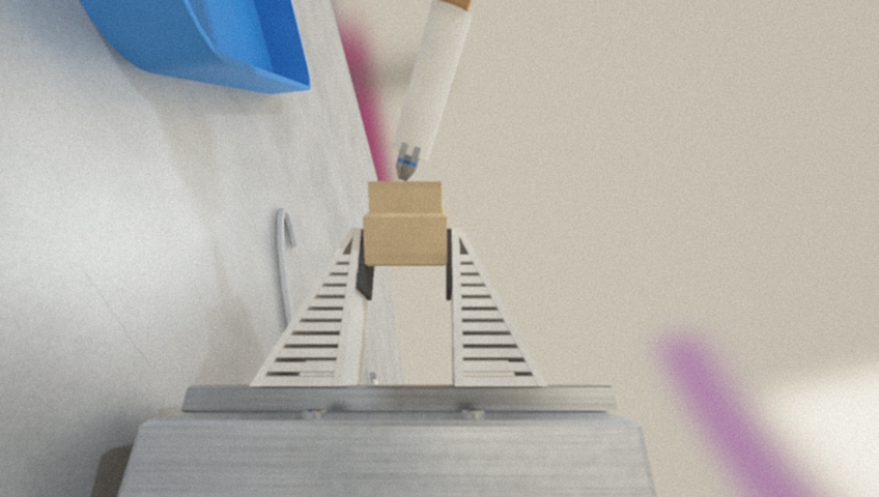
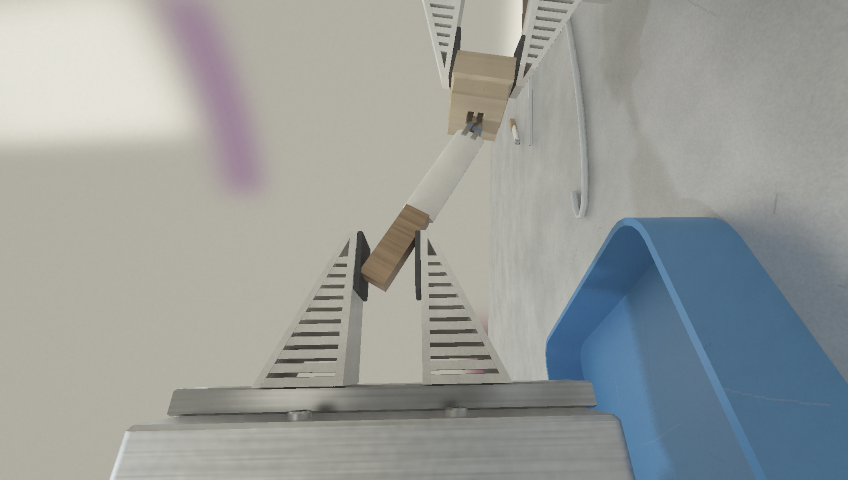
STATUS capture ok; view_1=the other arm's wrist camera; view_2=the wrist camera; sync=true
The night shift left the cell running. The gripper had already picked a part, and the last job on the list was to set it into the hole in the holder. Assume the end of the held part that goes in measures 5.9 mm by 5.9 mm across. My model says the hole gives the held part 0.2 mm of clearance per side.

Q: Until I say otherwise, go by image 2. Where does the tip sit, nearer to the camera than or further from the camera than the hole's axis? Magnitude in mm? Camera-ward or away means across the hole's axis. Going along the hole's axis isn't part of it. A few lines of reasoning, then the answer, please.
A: Image 2: tip at (478, 124), hole at (474, 119)
Image 1: tip at (402, 179), hole at (408, 181)
Let g be the gap along the axis, d the offset away from image 2's camera, and s the offset to the right in image 2
s ≈ 1.9 mm
In image 2 it looks 1.9 mm out along the axis: 0.67 g + 0.74 d - 0.01 s = 1.9
In image 1 it looks 0.5 mm out along the axis: 1.0 g - 0.01 d = 0.5
Solving: g = 0.5 mm, d = 2.1 mm
So: 2.1 mm further

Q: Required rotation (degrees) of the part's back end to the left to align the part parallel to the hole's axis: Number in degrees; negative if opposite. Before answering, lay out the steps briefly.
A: Tip at (478, 124)
50 mm back along its center line: (416, 216)
If it were straight, that would be at (460, 232)
The difference has a component of 45.7 px to the left
At about 2.97 px/mm, that's 45.7 / 2.97 = 15.4 mm
Its back end leans asin(15.4 / 50) = 18° that way, so its tip points to the right
So: -18

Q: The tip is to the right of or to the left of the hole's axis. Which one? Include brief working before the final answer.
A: Tip at (478, 124), hole at (474, 119)
Gap along the axis ≈ 0.6 mm
Pushed straight in, it lands at (478, 123)
Its miss has a component of 4.7 px to the right
Scale that way ≈ 2.5 px/mm
Offset = 4.7 / 2.5 = 1.9 mm
So: right

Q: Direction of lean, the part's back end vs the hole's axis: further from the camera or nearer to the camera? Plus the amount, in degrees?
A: 2° nearer

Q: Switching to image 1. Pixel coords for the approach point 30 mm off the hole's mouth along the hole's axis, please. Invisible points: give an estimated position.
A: (405, 76)

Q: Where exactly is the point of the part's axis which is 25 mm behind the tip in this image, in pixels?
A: (426, 98)

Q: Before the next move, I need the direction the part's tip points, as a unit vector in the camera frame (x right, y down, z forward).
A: [-0.31, 0.92, 0.22]

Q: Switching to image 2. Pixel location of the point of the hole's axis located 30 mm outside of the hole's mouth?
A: (464, 179)

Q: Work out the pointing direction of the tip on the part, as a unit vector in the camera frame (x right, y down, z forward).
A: [0.49, -0.77, 0.40]

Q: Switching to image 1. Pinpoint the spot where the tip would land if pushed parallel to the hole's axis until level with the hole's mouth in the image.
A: (402, 181)

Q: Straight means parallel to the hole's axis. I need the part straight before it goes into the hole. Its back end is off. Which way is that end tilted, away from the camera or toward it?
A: Toward the camera.

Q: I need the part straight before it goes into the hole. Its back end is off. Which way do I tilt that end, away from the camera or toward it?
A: Away from the camera.
